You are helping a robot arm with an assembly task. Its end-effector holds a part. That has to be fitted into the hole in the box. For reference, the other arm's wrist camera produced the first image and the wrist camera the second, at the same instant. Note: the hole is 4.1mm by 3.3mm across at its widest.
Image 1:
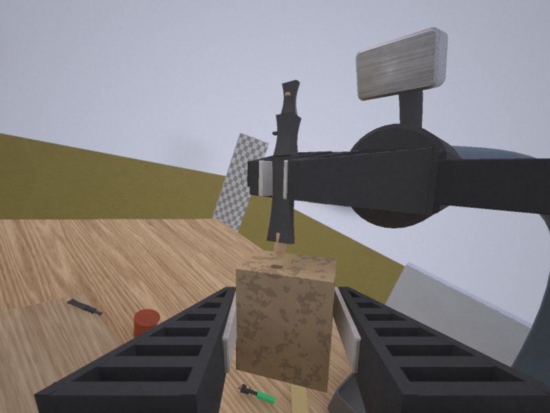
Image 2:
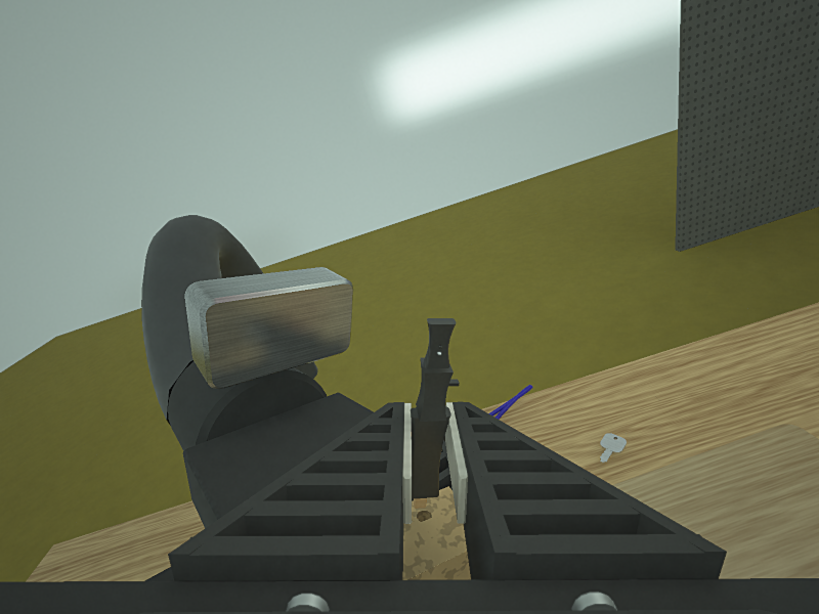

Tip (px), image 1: x=279, y=257
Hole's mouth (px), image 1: x=276, y=266
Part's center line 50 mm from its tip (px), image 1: x=289, y=106
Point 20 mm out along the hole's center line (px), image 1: x=278, y=207
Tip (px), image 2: x=419, y=504
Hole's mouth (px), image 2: x=424, y=516
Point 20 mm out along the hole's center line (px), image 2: x=424, y=455
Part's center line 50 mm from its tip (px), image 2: x=437, y=351
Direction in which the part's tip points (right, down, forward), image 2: [-0.07, 0.90, 0.42]
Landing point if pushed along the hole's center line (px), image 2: x=419, y=515
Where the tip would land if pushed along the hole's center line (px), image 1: x=279, y=267
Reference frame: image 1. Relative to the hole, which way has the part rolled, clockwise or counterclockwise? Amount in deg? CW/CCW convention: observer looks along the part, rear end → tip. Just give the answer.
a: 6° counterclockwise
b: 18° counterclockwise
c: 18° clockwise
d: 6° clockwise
c
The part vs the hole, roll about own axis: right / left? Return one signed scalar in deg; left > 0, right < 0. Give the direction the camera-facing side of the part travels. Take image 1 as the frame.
18
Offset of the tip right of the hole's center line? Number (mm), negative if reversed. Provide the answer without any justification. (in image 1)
0.8
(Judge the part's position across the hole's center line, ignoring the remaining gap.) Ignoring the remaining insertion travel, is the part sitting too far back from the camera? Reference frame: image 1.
No.
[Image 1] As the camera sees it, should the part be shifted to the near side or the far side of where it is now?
the far side
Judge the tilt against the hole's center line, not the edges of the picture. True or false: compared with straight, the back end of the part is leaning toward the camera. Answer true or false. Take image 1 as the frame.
false
